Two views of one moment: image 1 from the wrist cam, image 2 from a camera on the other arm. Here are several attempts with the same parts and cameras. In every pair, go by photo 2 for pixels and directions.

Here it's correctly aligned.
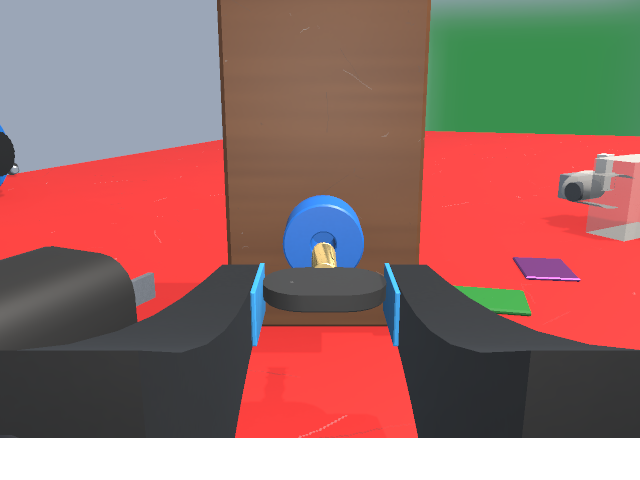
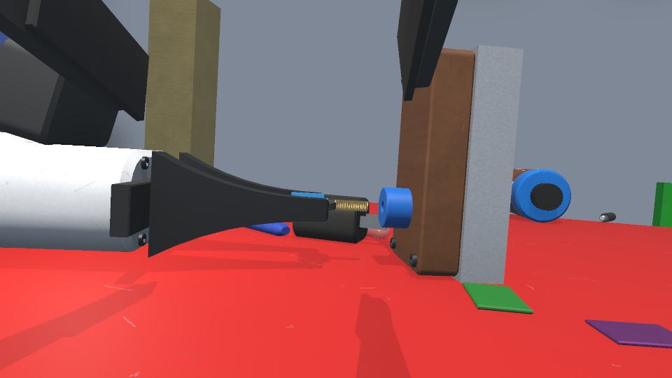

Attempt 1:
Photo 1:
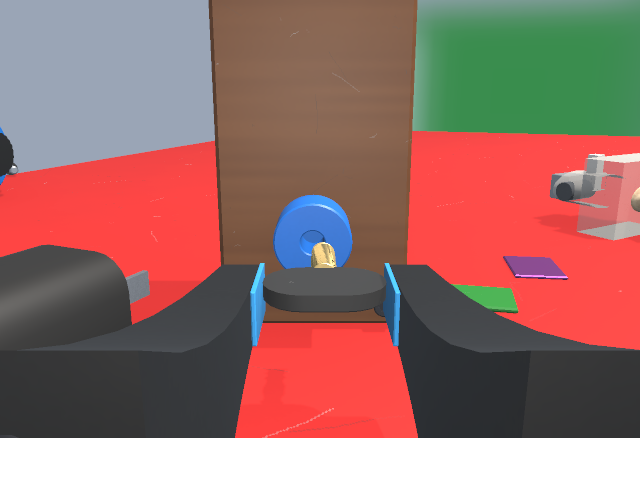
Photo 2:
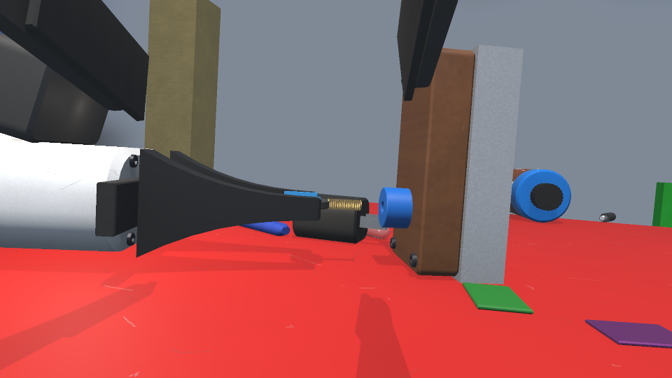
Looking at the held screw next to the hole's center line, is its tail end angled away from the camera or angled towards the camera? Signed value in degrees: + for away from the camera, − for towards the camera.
0
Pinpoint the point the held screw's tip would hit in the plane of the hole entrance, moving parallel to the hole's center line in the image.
[383, 206]
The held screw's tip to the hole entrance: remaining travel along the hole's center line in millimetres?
10 mm

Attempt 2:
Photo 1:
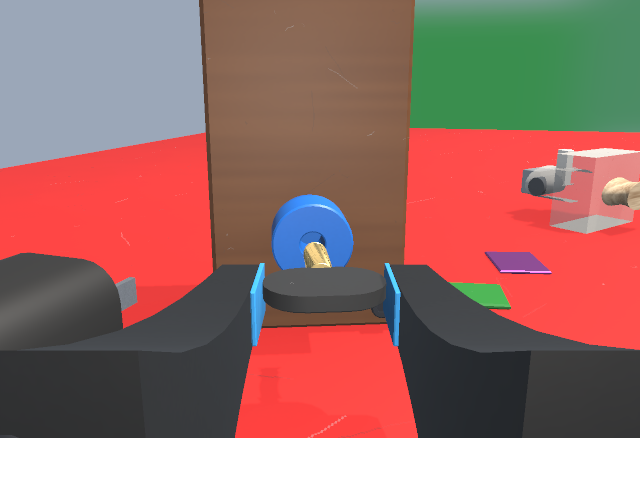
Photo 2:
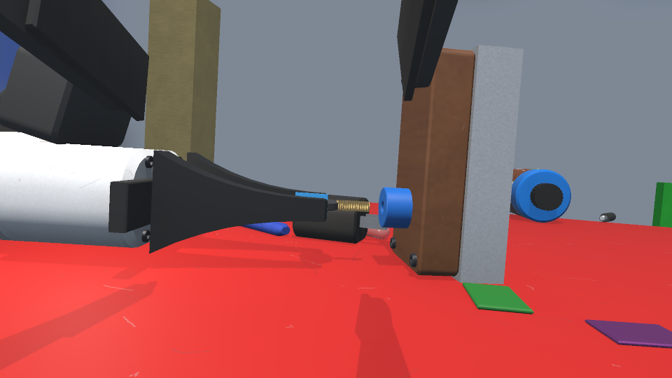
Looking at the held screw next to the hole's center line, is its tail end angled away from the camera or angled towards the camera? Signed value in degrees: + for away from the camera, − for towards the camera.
0
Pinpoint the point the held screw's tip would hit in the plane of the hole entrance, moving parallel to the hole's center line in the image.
[382, 207]
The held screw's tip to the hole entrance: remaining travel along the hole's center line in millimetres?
6 mm

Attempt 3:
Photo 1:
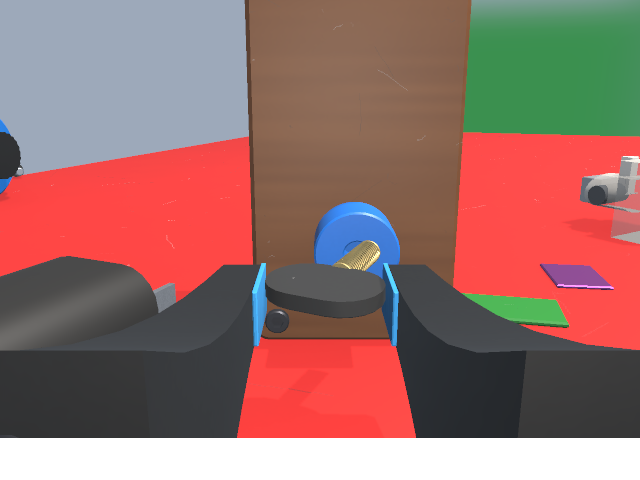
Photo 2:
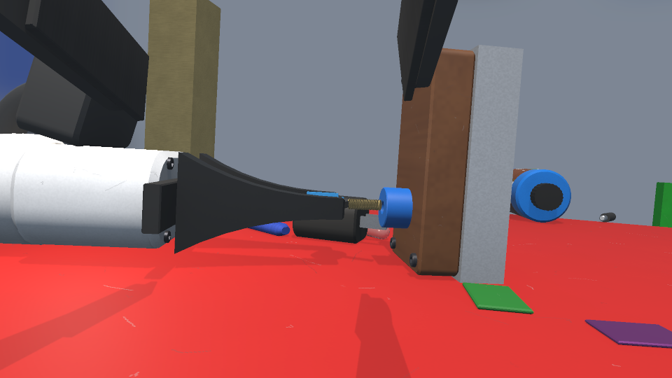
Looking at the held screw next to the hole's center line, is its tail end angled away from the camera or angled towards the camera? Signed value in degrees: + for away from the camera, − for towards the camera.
26
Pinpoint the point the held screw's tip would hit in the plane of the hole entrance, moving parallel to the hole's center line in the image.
[383, 205]
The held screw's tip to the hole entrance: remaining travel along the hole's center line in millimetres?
1 mm

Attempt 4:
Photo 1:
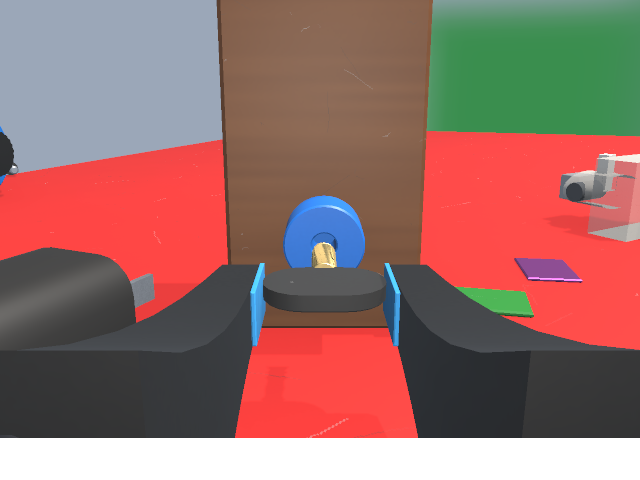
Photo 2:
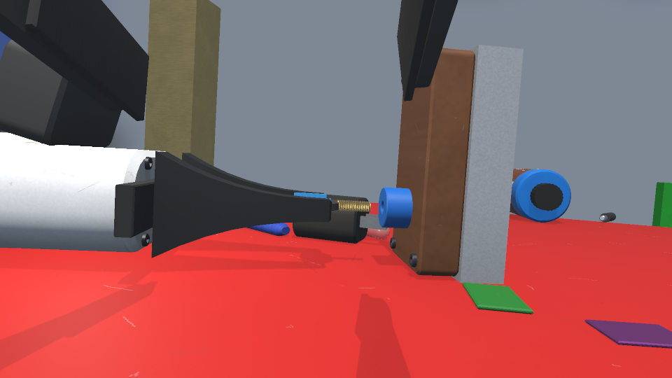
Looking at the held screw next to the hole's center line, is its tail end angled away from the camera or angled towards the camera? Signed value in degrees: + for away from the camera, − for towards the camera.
0
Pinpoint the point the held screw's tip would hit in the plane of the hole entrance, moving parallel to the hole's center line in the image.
[382, 207]
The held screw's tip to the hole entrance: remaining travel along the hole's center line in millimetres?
6 mm
